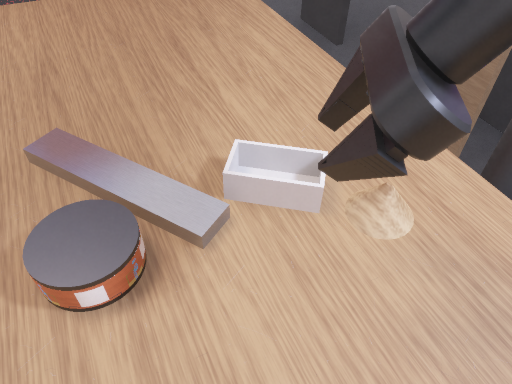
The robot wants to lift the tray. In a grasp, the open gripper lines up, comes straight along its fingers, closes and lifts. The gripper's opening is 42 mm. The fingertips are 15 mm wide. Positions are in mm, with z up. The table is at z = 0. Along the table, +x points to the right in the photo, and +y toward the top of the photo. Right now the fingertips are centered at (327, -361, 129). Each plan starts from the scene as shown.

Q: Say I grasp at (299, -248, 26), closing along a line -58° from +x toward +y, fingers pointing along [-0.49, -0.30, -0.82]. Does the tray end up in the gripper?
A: Yes

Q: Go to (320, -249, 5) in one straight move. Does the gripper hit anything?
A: Yes.

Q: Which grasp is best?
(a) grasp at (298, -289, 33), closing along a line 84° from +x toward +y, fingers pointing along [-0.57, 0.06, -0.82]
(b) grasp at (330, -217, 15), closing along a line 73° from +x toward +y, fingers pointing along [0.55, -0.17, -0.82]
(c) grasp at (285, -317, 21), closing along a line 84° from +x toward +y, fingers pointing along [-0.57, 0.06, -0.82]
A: (a)

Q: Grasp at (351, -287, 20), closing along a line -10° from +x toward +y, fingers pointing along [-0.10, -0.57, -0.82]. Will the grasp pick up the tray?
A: Yes.

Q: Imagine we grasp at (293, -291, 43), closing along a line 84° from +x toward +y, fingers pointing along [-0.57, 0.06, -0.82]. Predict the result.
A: The fingers miss it, and close on air.

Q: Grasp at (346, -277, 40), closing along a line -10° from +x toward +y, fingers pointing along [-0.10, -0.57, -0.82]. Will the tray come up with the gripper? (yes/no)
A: no
